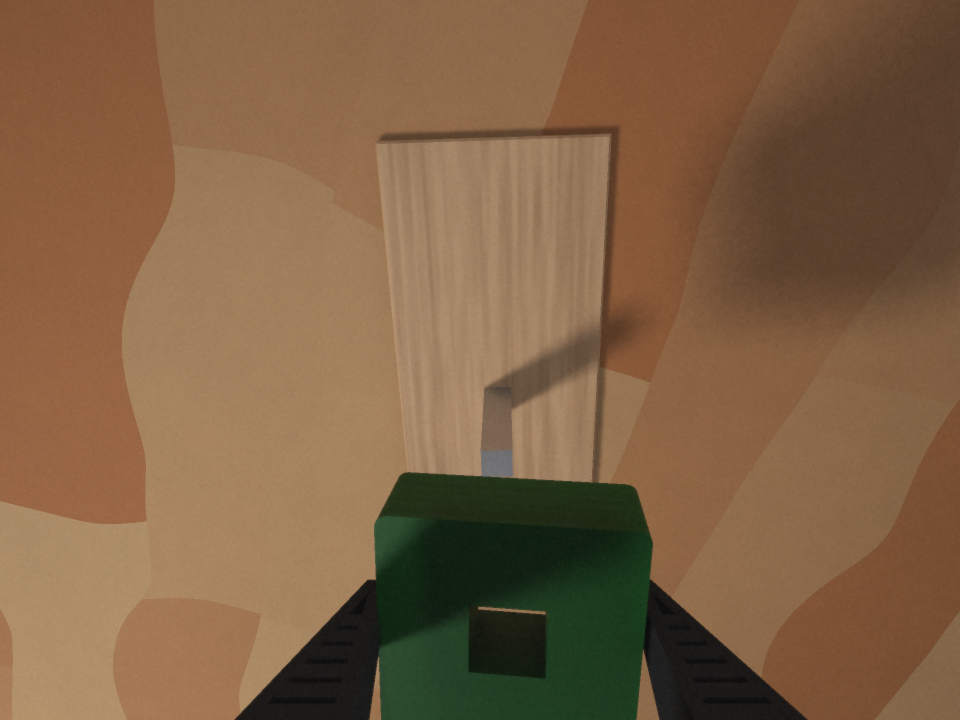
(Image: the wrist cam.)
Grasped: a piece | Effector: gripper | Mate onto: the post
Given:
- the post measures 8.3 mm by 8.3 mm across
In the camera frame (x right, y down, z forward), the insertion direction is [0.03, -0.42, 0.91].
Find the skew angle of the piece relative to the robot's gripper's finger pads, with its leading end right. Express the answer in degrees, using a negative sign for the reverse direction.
+6

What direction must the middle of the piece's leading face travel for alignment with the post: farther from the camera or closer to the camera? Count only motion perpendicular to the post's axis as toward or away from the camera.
Closer

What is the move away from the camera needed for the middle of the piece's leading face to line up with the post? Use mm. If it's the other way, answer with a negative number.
-2.2

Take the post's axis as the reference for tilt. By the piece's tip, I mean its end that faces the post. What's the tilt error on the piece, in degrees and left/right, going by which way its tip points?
4° right

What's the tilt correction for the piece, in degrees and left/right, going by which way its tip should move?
4° left

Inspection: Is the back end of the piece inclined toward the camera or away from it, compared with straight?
The back end is inclined 10° toward the camera.

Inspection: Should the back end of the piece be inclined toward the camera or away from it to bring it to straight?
The back end should be inclined 10° away from the camera.

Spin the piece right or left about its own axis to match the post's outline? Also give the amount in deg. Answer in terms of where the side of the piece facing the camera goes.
Left, 2°

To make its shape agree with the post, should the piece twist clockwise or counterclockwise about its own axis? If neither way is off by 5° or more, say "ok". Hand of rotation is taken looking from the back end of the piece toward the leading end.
ok

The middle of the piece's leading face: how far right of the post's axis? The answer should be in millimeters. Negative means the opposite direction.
+3.6

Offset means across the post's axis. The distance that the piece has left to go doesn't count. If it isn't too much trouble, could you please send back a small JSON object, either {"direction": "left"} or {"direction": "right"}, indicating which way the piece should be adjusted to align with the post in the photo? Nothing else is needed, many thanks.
{"direction": "left"}

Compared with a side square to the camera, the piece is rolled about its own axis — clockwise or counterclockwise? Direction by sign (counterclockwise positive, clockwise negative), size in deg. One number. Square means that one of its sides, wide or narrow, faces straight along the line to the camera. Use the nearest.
+3

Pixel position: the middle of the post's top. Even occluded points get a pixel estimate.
(496, 463)

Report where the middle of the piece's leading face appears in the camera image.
(512, 582)

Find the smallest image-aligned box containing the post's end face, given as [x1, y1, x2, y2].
[480, 450, 512, 476]

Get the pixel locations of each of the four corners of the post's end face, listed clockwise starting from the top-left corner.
(480, 450), (512, 450), (512, 476), (481, 476)

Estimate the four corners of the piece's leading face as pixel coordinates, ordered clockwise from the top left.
(397, 470), (638, 484), (621, 687), (402, 668)

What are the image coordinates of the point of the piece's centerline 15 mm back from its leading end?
(508, 632)

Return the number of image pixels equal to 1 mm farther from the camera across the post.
3.2

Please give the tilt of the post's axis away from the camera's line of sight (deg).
34°

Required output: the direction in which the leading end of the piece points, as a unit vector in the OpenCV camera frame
[0.10, -0.26, 0.96]

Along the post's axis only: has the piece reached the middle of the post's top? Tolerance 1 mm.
No

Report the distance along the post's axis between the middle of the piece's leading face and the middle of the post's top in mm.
39.6 mm

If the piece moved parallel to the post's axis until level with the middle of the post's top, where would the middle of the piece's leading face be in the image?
(510, 470)

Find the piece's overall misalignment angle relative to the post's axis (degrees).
11°
